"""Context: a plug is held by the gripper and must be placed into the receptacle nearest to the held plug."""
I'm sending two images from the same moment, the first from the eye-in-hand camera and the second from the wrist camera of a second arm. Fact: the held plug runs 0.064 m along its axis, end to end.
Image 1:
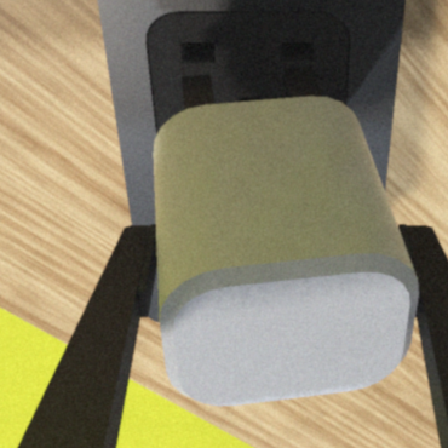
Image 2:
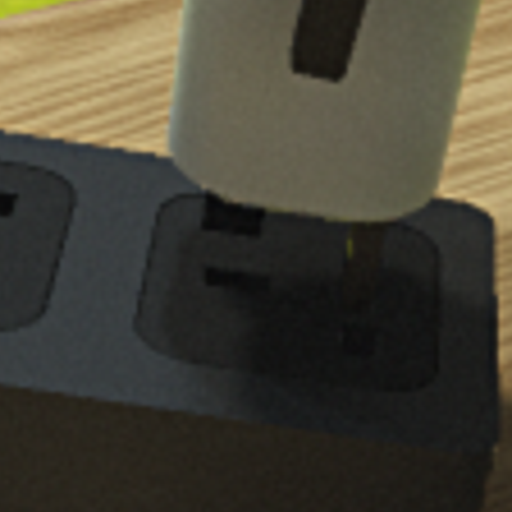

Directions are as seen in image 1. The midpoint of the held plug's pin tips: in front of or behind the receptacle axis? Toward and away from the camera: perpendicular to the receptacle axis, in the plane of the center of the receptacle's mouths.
behind
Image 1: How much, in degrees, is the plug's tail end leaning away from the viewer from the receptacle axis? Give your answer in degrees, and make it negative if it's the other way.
-1
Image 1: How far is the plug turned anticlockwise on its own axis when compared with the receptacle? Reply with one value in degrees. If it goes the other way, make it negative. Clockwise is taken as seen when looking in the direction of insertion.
0
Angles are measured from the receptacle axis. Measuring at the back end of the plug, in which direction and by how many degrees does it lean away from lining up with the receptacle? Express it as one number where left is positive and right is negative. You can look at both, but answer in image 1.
-8°
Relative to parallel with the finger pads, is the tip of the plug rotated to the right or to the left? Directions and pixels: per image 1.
left
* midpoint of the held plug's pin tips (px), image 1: (248, 113)
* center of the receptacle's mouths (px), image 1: (249, 87)
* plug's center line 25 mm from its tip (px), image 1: (262, 185)
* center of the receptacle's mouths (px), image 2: (293, 287)
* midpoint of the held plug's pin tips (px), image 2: (287, 235)
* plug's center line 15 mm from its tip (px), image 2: (304, 139)
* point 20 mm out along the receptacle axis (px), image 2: (316, 150)
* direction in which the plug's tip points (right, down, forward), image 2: [-0.11, 0.65, 0.75]
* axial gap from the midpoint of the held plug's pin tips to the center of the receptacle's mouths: 7.4 mm
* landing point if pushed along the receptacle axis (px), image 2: (279, 284)
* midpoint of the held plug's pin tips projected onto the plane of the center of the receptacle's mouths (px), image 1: (249, 94)
